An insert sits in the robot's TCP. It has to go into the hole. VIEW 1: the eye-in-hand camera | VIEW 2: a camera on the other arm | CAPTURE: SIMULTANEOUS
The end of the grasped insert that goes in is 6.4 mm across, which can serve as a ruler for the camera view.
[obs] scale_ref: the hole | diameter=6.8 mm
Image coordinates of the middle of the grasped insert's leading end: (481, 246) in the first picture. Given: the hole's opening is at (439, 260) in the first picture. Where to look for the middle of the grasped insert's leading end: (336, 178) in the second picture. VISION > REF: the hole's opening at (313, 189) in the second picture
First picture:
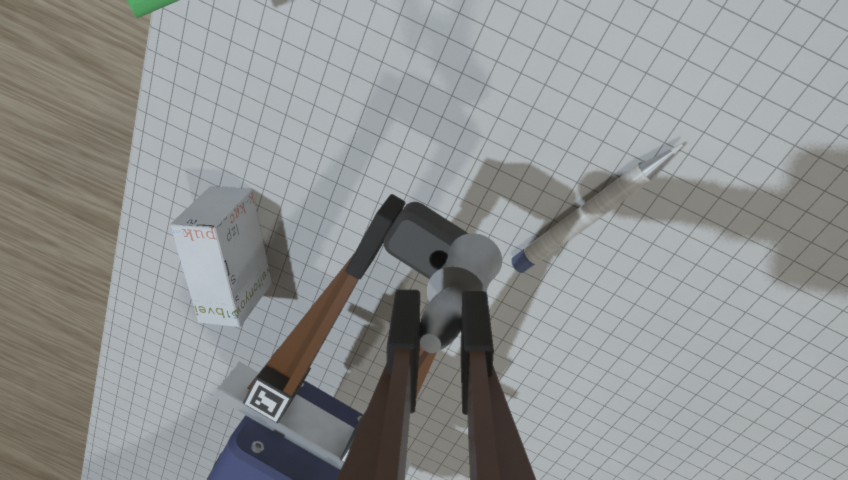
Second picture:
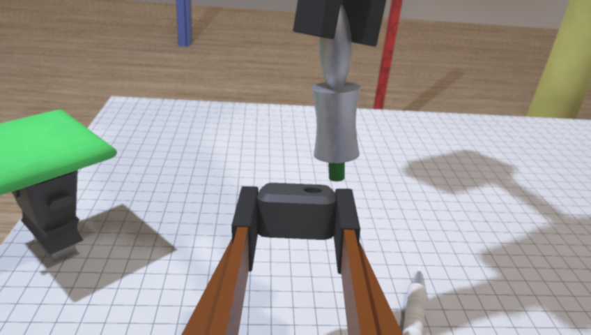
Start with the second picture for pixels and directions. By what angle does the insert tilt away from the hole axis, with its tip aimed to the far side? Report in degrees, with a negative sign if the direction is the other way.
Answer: 6.9
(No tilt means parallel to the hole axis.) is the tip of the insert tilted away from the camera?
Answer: yes
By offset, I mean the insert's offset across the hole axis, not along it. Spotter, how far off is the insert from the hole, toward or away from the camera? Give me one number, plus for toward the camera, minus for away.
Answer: -13 mm
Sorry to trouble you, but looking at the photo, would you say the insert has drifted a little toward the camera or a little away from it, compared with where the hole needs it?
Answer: away
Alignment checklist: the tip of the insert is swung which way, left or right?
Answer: right
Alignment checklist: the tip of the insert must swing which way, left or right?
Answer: left
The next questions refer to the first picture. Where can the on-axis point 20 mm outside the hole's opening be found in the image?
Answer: (430, 281)
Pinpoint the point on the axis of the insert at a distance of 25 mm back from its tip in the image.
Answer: (465, 277)
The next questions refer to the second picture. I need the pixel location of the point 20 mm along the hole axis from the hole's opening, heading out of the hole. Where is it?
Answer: (315, 136)
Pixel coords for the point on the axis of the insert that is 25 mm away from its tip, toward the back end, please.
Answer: (336, 117)
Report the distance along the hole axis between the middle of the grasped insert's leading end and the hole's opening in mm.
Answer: 1 mm
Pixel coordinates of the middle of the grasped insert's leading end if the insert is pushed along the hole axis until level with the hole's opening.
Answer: (336, 180)
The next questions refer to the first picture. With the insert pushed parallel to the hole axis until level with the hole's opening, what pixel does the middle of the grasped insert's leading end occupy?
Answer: (481, 246)
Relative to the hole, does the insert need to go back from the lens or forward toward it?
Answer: Back from the lens, 10 mm.
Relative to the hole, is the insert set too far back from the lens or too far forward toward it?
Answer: Too far forward toward the lens, 10 mm.
